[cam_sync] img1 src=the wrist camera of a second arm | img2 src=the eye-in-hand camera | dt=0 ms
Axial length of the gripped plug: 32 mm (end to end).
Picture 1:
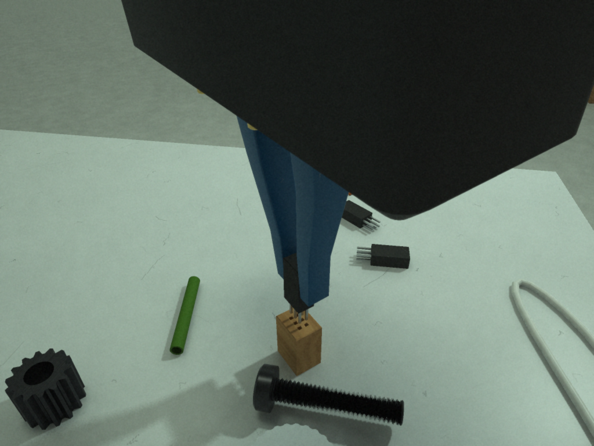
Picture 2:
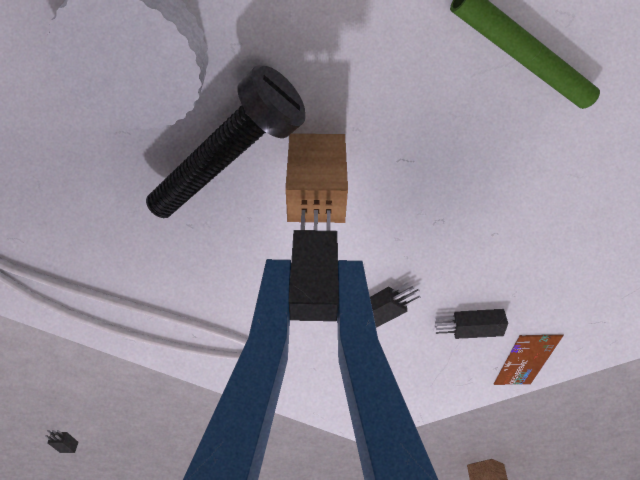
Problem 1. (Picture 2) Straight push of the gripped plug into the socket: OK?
Yes. It's lined up and straight, so push it straight in.
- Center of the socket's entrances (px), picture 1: (298, 321)
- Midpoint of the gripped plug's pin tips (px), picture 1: (298, 316)
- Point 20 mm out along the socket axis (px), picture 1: (298, 288)
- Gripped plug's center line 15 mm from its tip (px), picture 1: (298, 291)
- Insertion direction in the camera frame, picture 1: [0.01, 0.82, 0.57]
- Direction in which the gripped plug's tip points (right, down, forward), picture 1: [0.00, 0.82, 0.58]
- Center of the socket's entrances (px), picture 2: (316, 207)
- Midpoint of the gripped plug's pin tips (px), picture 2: (316, 215)
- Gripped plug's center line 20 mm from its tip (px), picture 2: (314, 273)
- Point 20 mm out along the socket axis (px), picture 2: (315, 262)
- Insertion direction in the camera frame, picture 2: [0.00, -0.76, 0.65]
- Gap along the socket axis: 3 mm
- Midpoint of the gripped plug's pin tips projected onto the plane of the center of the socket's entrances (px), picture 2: (316, 207)
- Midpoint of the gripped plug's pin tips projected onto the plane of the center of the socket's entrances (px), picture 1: (298, 321)
